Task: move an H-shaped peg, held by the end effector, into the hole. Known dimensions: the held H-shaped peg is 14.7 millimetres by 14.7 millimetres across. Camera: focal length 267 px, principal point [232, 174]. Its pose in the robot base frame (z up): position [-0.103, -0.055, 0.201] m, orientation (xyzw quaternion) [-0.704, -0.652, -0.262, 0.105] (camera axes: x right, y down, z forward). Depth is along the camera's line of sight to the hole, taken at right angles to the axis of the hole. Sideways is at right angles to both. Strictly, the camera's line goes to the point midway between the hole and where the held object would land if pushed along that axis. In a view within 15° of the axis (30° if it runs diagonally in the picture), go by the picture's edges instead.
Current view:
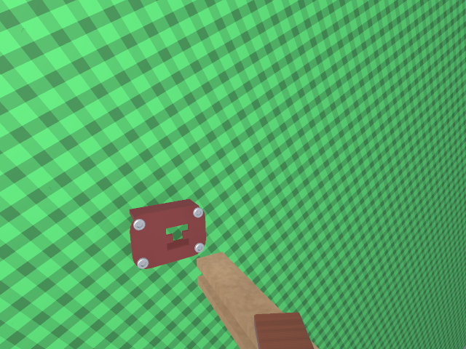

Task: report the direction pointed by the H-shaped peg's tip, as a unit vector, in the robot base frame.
[0.01, 0.04, -1.00]
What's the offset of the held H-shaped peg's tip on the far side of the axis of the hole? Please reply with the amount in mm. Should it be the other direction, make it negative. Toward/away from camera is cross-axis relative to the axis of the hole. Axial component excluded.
2
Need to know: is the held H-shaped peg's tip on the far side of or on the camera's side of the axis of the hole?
Far side
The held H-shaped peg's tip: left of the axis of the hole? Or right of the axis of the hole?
Right
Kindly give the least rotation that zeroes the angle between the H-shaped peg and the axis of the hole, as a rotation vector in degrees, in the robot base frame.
[-2, 1, 0]
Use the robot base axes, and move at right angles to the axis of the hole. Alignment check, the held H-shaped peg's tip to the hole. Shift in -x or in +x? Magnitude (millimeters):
-x, 1 mm
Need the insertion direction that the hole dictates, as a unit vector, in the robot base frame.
[0.00, 0.00, -1.00]
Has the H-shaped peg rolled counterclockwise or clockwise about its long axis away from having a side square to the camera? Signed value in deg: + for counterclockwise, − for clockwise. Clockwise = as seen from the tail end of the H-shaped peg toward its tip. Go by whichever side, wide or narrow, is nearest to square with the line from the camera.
-31
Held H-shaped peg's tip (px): [209, 267]
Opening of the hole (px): [178, 237]
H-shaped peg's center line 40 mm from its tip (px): [249, 315]
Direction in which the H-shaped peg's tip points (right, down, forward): [-0.47, -0.19, 0.86]
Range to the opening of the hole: 18.3 cm
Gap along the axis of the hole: 41 mm
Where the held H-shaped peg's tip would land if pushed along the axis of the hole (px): [182, 237]
